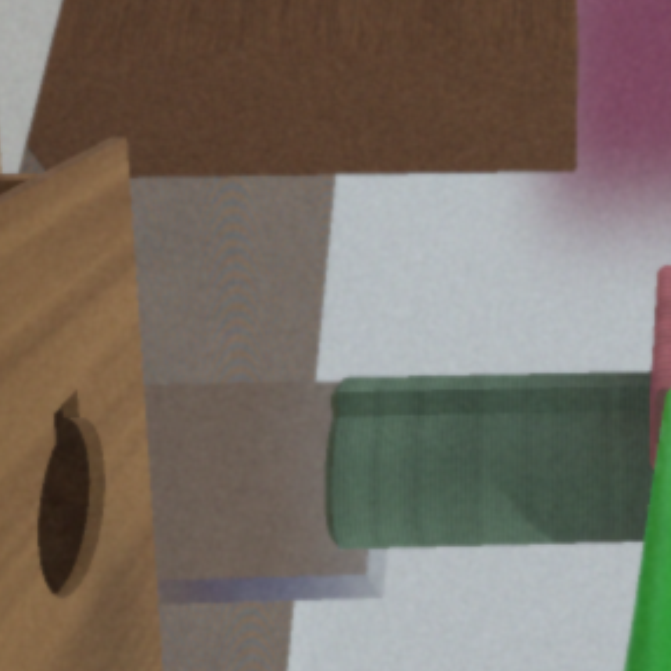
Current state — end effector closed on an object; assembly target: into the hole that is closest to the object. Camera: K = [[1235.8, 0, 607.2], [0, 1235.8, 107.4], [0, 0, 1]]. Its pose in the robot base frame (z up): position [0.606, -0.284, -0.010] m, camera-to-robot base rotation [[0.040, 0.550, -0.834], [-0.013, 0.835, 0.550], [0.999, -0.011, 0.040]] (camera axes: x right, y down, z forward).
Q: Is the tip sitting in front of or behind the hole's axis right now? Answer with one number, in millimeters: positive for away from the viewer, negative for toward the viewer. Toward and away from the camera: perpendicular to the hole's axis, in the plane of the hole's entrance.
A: 5.0
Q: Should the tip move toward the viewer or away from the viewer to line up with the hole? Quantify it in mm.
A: toward, 5.0 mm
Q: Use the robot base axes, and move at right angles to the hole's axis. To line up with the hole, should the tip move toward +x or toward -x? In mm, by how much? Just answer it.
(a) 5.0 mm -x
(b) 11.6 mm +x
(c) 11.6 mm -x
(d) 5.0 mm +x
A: d
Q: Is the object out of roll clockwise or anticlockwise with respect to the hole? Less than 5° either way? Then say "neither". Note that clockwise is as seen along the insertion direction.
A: neither
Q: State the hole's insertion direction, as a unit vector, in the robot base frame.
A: [0.00, 0.00, -1.00]
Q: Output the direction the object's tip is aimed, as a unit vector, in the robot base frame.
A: [0.00, 0.00, -1.00]
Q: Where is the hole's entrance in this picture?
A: [73, 505]
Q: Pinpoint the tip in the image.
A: [336, 473]
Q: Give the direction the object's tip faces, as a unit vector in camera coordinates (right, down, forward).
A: [-1.00, 0.01, -0.04]
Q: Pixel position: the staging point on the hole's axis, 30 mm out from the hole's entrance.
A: [391, 498]
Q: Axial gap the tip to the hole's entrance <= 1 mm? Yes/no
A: no
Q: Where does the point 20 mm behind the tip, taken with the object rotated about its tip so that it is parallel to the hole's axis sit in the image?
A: [536, 469]
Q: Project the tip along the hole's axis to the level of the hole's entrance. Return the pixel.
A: [95, 479]
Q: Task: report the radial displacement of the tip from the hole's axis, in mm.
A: 5.5 mm
